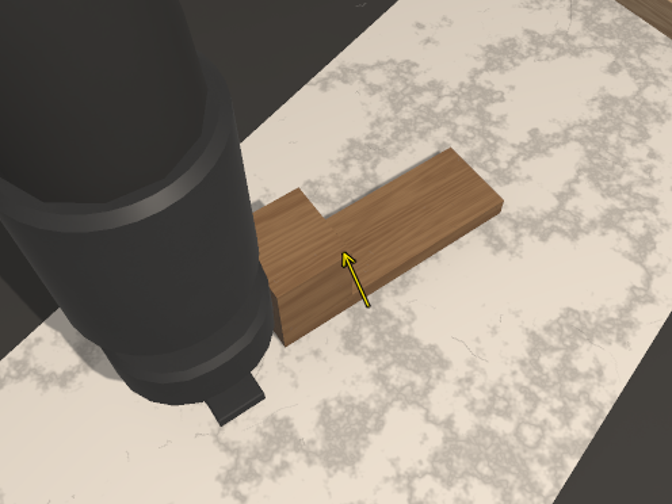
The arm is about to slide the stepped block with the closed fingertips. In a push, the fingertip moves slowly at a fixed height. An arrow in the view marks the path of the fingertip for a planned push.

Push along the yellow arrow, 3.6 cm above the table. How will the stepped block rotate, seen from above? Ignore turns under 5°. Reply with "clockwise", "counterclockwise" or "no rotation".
no rotation

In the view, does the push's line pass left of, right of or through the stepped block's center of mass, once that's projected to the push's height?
Through it

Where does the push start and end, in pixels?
From (368, 306) to (344, 253)
